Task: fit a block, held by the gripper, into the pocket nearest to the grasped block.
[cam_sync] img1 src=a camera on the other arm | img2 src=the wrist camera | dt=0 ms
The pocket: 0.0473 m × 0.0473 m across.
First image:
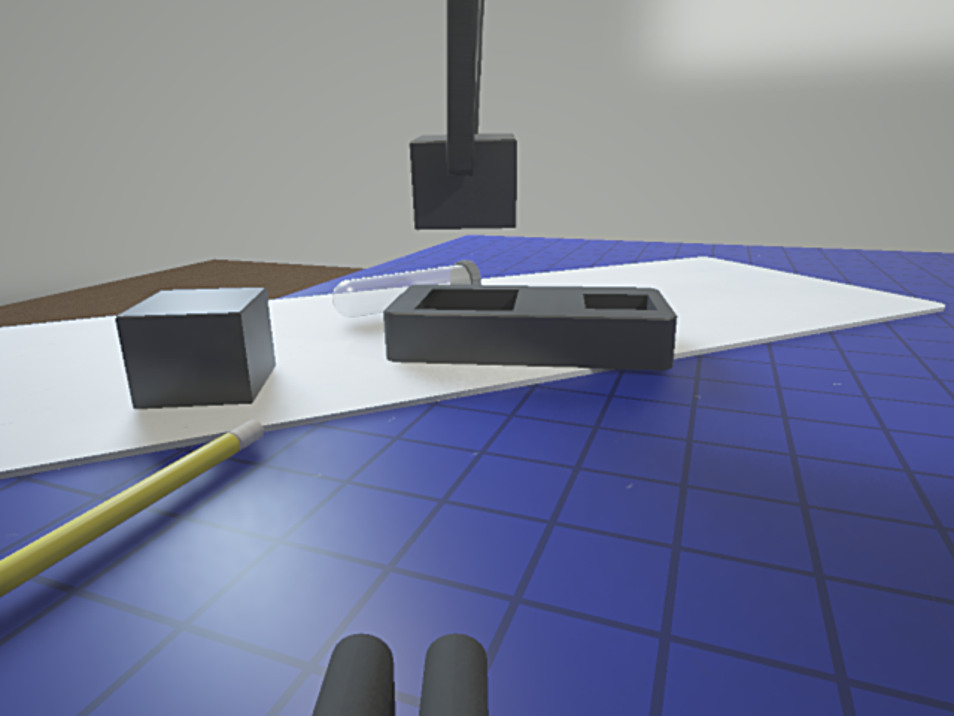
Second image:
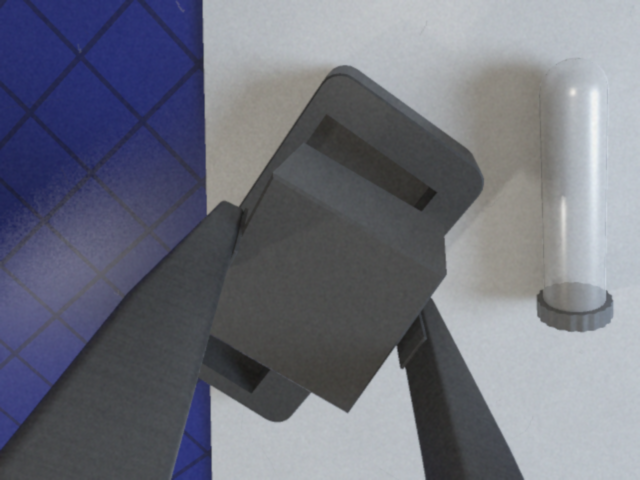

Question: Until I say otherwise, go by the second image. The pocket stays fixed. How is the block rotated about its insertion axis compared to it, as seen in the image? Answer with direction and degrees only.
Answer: counterclockwise 6 degrees
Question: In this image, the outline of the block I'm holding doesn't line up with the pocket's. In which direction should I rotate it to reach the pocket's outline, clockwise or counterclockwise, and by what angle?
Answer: Clockwise, 6°.
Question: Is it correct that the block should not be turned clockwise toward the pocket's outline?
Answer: No
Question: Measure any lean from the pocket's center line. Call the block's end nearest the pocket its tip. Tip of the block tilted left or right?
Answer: Right
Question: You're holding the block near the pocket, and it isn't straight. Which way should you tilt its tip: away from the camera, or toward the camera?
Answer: toward
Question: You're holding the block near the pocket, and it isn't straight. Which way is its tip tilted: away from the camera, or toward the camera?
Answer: away
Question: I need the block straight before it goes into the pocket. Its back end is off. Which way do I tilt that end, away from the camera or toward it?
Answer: Away from the camera.
